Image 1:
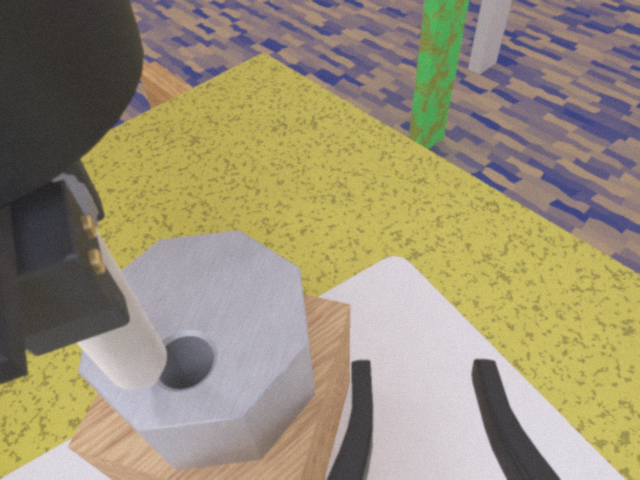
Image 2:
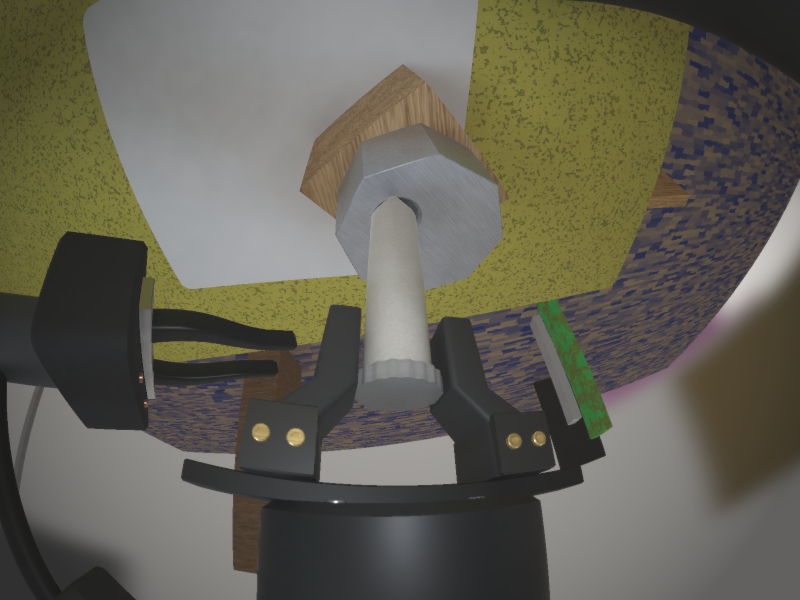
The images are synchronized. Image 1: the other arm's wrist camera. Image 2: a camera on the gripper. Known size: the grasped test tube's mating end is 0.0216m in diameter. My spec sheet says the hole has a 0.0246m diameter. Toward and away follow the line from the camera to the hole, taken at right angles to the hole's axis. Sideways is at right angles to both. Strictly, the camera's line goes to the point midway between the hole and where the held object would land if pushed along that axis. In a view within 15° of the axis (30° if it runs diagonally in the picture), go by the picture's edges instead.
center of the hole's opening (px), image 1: (183, 359)
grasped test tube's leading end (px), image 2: (393, 200)
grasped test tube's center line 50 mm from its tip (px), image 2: (394, 265)
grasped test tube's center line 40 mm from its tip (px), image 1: (119, 337)
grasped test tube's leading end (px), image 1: (150, 379)
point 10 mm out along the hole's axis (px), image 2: (399, 228)
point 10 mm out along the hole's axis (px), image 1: (177, 348)
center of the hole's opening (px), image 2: (397, 218)
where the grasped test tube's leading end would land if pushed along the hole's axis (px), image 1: (153, 383)
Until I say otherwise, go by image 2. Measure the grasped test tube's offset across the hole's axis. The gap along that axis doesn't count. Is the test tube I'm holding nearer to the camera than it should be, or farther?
It's nearer than it should be.
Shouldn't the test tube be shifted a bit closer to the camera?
No
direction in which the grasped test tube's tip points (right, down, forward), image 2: [-0.02, -0.76, 0.65]
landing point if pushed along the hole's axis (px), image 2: (392, 196)
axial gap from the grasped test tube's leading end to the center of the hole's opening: 3.8 mm
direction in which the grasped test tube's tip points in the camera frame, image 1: [-0.01, 0.56, 0.83]
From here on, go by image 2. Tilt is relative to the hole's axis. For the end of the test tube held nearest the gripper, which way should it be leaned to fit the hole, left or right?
right
